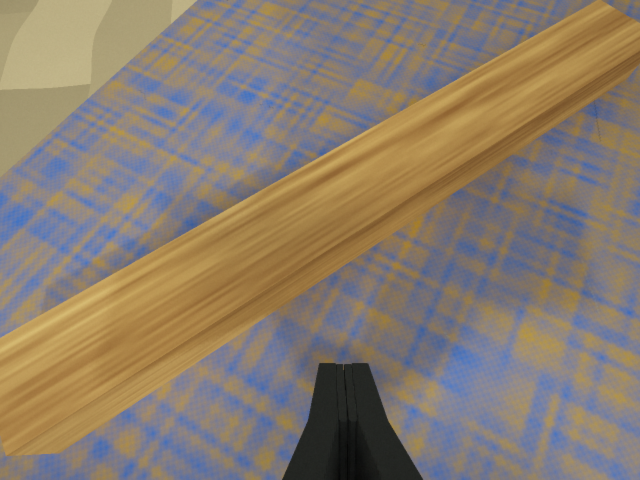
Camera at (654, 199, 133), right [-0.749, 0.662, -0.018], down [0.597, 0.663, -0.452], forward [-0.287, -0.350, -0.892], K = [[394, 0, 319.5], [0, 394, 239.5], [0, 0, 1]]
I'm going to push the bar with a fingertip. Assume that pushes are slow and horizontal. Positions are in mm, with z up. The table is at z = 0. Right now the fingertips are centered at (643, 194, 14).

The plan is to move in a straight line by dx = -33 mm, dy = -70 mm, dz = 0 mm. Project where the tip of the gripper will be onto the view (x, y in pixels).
(277, 179)

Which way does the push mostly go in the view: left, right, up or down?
up

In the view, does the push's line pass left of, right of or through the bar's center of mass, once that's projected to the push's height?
Left of it

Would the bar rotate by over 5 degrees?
Yes.

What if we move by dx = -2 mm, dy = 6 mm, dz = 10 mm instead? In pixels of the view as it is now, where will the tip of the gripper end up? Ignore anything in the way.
(365, 405)

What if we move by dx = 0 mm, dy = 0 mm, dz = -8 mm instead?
(342, 398)

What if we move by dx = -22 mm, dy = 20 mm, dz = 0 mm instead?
(450, 396)
